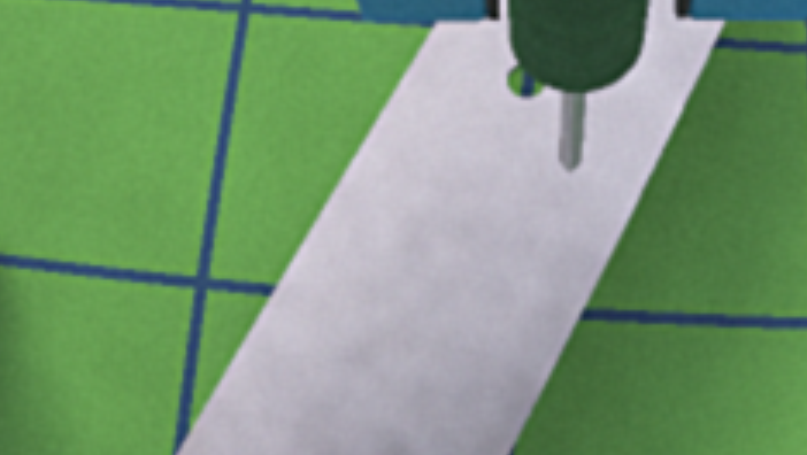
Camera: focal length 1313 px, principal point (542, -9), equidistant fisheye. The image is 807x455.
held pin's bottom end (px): (570, 172)
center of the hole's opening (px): (526, 80)
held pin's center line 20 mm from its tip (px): (574, 81)
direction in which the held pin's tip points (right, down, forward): [0.00, 0.52, 0.86]
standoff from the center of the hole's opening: 9.7 mm
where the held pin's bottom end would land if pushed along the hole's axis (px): (561, 204)

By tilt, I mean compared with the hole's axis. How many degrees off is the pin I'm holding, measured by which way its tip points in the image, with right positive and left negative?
4°

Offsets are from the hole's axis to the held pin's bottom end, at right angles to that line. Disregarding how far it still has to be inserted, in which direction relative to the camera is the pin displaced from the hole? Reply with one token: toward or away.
toward

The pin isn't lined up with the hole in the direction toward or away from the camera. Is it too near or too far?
Too near

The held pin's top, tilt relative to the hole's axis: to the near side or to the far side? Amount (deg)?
far side, 1 degree

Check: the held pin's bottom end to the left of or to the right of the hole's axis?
right

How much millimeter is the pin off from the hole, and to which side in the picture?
6.3 mm to the right
